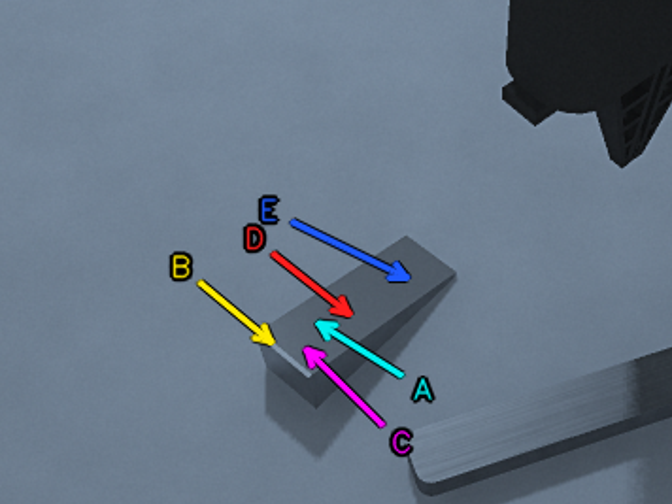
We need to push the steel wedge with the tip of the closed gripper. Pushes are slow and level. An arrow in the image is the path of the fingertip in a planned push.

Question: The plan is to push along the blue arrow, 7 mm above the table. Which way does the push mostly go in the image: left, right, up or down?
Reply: right

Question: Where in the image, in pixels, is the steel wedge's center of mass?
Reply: [342, 326]

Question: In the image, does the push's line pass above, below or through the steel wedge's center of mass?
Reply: Above it

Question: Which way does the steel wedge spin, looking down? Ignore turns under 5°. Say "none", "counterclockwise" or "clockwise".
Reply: clockwise
